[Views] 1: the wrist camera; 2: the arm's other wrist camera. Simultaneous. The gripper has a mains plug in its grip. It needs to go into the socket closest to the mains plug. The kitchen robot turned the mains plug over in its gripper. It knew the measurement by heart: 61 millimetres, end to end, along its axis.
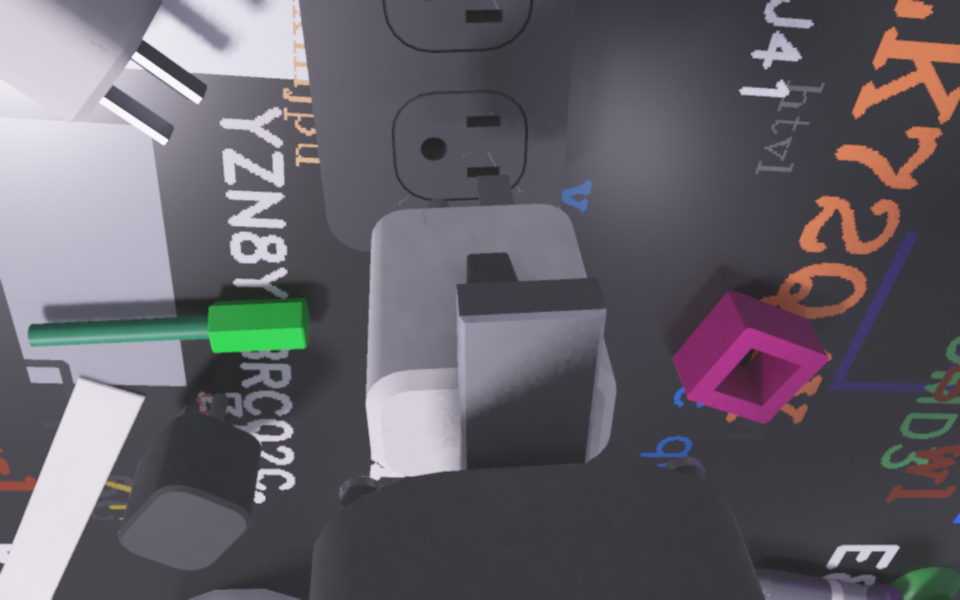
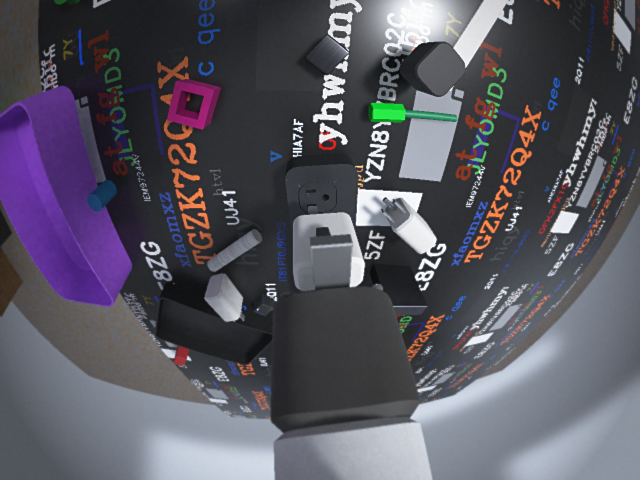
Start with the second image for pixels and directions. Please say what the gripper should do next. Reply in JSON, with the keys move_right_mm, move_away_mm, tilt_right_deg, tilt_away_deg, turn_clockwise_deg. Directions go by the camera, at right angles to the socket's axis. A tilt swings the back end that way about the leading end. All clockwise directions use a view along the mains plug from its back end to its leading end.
{"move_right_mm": -0.1, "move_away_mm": 0.2, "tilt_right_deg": 0, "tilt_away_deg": 0, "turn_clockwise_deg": 0}
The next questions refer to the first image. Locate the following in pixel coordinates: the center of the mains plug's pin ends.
(466, 205)
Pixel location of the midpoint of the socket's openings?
(460, 148)
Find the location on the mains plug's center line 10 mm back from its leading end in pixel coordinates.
(470, 234)
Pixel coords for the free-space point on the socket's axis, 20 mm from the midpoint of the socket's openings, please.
(466, 197)
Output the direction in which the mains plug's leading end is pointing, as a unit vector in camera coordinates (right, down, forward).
[-0.07, -0.63, 0.77]
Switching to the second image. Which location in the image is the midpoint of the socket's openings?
(317, 198)
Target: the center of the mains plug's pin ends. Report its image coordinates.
(320, 213)
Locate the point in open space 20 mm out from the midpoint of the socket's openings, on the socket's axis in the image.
(319, 211)
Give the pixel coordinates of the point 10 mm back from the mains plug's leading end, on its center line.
(321, 222)
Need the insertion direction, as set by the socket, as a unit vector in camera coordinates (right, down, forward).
[-0.08, -0.63, 0.77]
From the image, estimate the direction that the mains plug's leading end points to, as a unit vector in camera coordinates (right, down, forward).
[-0.08, -0.63, 0.78]
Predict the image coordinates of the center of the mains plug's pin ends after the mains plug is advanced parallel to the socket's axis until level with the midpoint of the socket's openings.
(318, 197)
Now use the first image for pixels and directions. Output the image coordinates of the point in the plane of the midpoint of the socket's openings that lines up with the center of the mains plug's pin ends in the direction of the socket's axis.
(460, 148)
